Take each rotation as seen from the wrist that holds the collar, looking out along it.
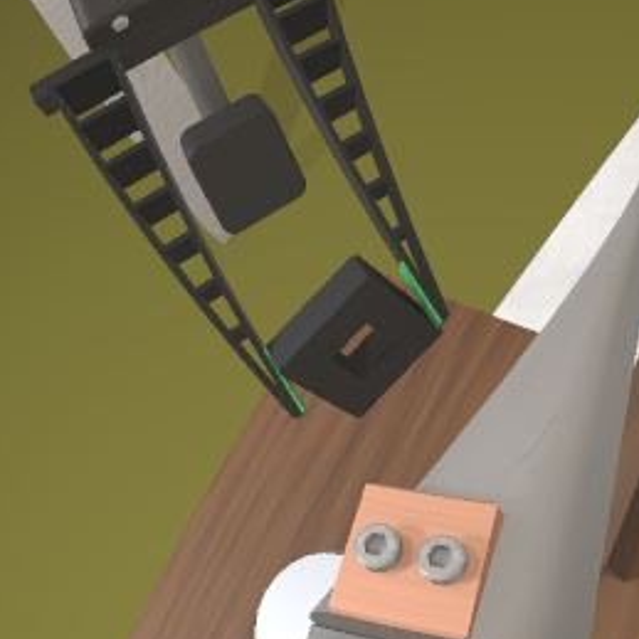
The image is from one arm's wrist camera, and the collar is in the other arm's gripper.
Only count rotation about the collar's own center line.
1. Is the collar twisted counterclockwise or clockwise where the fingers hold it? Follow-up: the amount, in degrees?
Clockwise, 18 deg

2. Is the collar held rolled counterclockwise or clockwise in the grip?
Clockwise
